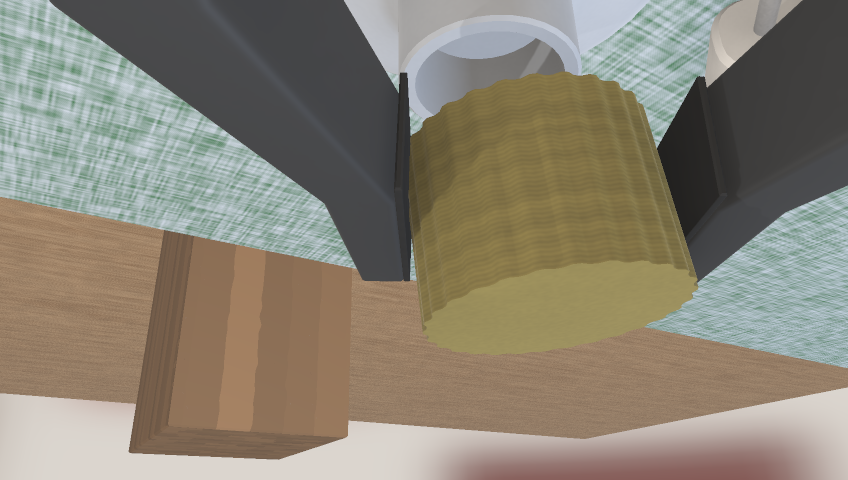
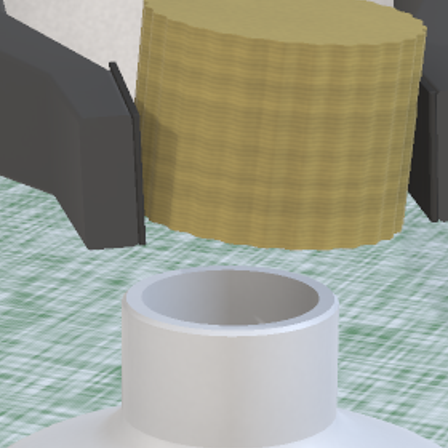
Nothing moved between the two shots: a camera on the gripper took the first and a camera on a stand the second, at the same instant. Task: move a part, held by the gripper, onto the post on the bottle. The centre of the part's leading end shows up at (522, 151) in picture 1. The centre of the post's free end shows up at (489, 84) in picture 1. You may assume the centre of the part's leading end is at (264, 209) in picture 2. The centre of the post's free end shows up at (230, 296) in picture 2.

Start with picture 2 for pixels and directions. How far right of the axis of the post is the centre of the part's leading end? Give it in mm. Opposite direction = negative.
+4
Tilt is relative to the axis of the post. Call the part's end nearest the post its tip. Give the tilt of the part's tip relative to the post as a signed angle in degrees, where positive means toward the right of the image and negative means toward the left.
-5°
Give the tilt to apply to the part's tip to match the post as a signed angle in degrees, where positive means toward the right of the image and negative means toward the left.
+5°
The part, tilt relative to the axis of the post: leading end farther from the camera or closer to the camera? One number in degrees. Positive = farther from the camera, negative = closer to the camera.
-1
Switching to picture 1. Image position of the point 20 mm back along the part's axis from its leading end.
(552, 294)
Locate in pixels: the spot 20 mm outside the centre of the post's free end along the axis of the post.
(500, 214)
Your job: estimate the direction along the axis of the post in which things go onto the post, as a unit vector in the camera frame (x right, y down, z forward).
[-0.02, -0.91, 0.42]
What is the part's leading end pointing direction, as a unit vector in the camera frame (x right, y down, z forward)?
[-0.11, -0.90, 0.42]
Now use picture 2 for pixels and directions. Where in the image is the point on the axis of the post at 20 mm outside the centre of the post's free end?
(231, 126)
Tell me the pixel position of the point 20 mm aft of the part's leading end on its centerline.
(282, 36)
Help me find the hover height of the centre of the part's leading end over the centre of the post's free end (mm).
10 mm
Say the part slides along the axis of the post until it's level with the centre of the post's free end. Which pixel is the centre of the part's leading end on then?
(263, 297)
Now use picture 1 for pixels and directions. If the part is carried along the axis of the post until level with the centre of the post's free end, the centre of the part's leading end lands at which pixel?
(516, 86)
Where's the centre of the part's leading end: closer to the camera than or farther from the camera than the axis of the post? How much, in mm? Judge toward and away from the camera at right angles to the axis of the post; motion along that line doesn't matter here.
Farther, 1 mm
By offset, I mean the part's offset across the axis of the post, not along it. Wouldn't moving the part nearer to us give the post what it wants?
Yes
